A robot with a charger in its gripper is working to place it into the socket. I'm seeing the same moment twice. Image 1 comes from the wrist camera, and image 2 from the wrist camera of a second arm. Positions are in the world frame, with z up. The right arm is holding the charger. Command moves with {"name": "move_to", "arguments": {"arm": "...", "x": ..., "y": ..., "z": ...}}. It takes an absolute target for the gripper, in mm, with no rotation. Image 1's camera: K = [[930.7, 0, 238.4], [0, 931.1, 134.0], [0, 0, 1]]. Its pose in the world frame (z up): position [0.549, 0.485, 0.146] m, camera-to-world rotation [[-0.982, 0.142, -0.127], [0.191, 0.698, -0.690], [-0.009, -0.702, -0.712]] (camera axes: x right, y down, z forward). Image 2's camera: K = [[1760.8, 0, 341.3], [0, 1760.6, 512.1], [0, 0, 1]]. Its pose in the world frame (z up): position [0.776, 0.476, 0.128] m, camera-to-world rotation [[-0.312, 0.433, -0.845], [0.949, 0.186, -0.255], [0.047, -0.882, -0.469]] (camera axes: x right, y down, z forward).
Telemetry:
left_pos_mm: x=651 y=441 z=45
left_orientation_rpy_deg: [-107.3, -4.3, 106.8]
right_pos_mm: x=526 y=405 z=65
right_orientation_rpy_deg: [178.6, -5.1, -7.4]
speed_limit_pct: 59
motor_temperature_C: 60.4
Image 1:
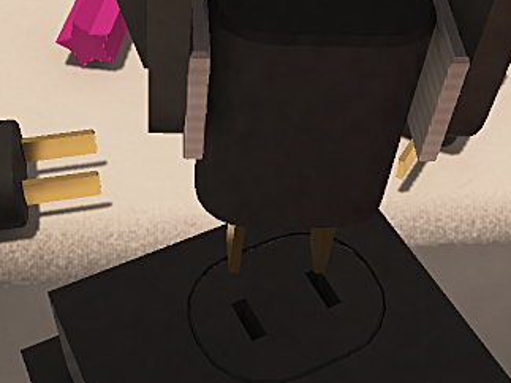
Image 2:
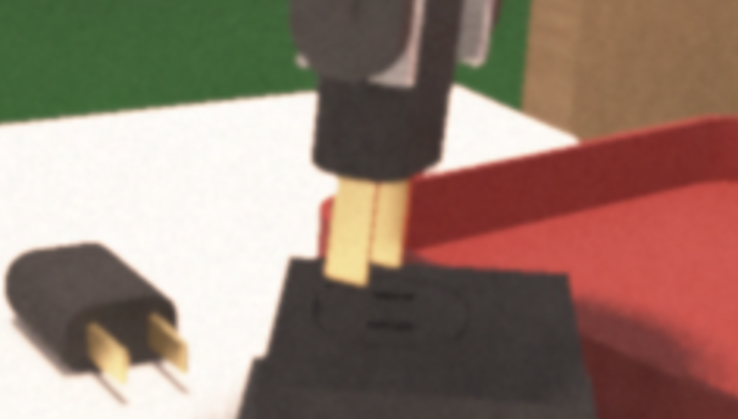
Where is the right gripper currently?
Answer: x=526 y=405 z=65
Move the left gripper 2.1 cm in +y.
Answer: {"name": "move_to", "arguments": {"arm": "left", "x": 651, "y": 462, "z": 45}}
